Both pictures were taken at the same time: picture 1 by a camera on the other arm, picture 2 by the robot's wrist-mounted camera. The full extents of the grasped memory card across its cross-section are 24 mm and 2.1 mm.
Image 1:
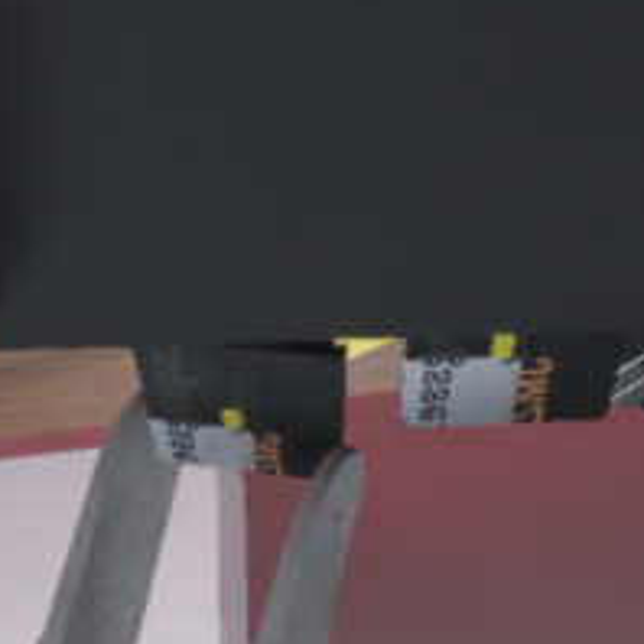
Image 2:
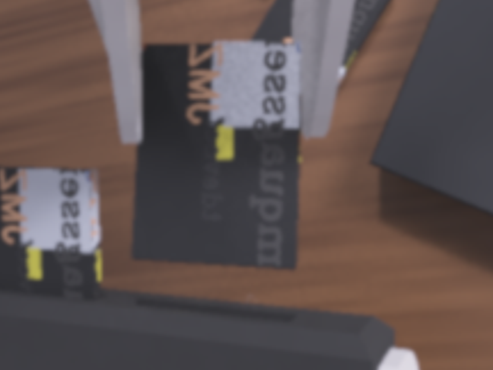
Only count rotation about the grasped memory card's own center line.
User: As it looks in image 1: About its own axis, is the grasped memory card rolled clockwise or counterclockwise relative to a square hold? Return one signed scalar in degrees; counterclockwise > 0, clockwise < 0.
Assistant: 16.1

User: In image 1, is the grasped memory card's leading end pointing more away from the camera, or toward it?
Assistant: toward

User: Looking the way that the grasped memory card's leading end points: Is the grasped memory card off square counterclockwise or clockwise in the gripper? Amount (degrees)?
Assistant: 16.1° clockwise
